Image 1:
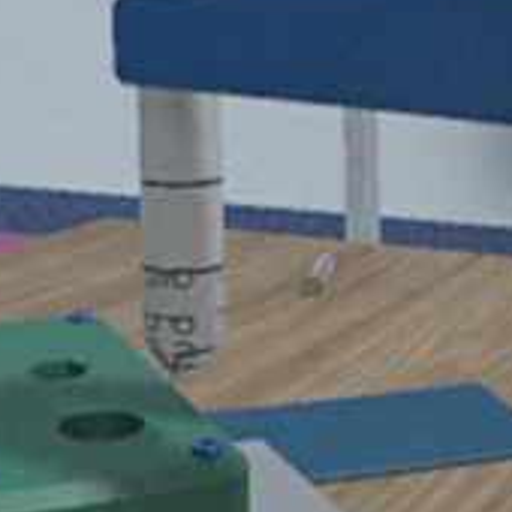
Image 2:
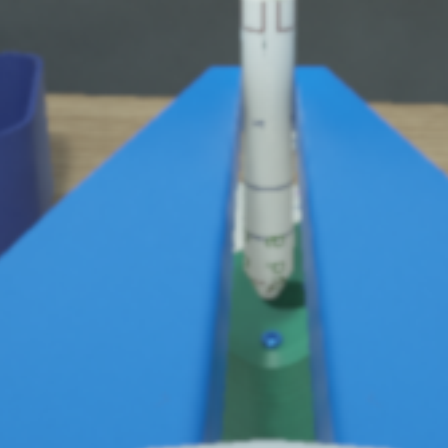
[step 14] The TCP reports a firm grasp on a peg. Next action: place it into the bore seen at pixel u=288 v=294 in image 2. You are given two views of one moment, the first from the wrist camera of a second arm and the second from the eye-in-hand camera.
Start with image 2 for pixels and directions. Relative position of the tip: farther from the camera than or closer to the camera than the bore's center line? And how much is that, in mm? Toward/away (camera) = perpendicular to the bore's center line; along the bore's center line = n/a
closer, 13 mm
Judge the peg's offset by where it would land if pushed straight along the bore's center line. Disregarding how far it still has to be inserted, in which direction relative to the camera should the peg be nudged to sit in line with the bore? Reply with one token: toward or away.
away
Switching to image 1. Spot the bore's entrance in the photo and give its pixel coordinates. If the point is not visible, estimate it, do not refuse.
x=101, y=425
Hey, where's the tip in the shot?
x=183, y=380
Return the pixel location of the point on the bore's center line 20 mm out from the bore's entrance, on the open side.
x=94, y=272
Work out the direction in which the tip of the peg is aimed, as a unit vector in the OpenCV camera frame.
[0.04, 0.99, 0.15]
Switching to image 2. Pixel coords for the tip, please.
x=268, y=293
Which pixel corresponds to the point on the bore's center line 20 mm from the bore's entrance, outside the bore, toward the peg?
x=285, y=206
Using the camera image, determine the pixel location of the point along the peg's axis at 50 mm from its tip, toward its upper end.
x=268, y=43
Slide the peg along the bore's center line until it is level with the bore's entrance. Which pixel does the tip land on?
x=269, y=333
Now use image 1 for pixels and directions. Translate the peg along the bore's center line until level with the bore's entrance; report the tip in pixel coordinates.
x=185, y=449
